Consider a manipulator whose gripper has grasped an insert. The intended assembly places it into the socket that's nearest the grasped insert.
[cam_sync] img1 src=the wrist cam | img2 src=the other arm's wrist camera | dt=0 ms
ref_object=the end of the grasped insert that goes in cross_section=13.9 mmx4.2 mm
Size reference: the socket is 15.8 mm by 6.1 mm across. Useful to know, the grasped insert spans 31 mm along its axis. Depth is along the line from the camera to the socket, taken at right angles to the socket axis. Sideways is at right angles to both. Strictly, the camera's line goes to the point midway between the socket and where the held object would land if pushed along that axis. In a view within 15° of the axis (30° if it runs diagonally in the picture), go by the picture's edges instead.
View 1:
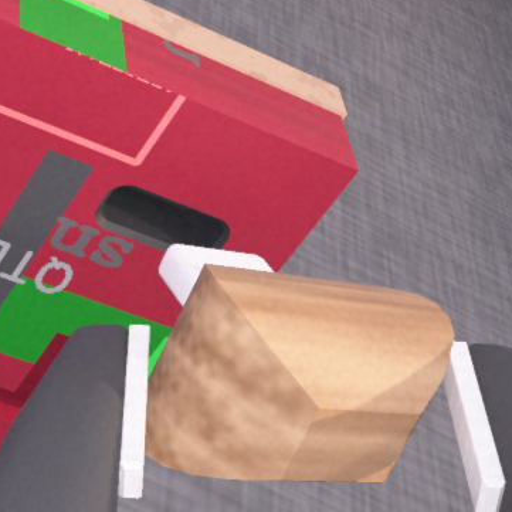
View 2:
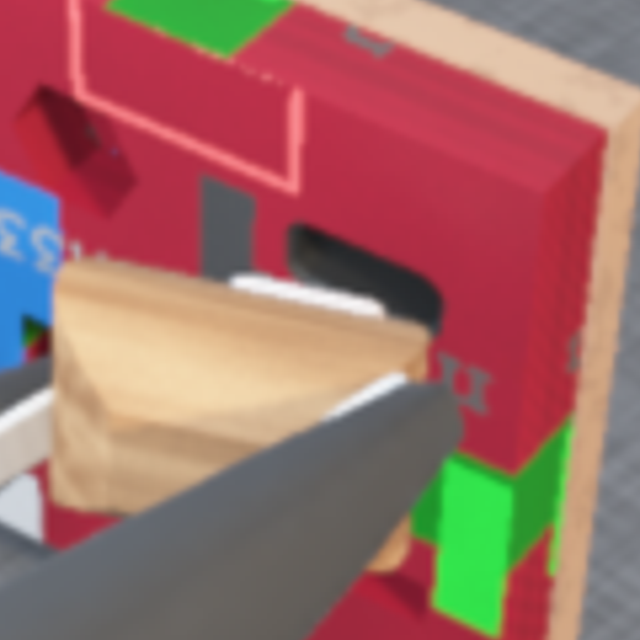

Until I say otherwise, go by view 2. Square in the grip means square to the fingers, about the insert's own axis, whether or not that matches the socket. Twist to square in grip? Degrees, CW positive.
-22°
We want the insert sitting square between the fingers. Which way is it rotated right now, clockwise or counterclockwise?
Right now it's rotated clockwise, by 22°.
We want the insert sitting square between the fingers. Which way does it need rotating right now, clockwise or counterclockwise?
It needs rotating counterclockwise, by 22°.
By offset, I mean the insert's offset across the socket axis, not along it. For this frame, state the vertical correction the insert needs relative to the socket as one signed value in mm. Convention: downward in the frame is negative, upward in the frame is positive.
-1.5 mm
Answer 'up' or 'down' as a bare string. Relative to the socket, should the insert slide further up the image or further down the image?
down
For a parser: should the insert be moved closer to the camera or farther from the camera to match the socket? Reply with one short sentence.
It should be moved farther from the camera.
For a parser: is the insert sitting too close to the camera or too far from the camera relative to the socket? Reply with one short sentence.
It is too close to the camera.
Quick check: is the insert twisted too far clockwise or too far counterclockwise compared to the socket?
counterclockwise
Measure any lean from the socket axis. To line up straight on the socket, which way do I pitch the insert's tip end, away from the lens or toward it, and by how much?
Toward the lens, 19°
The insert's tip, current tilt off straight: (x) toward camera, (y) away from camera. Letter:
y
